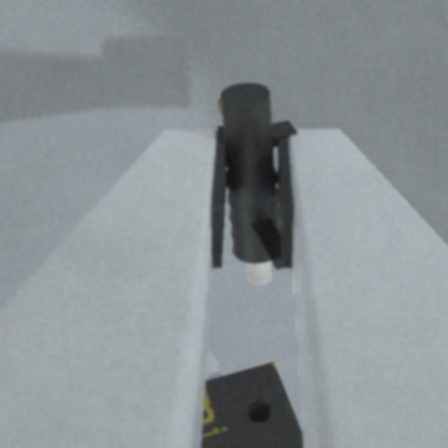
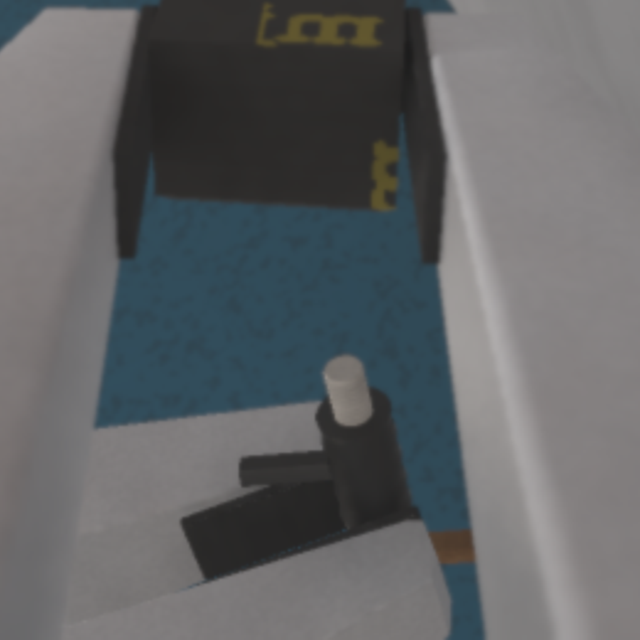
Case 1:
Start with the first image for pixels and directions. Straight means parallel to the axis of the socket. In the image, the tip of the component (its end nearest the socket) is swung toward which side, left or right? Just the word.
right
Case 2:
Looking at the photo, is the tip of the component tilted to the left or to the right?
To the right.
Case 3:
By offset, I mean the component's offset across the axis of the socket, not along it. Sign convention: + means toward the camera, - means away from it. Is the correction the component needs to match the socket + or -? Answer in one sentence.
The correction is +.
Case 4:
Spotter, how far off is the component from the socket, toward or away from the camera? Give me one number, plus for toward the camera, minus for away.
-5.7 mm
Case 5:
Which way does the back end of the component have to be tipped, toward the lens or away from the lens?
Toward the lens
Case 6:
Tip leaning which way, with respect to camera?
Toward the camera.
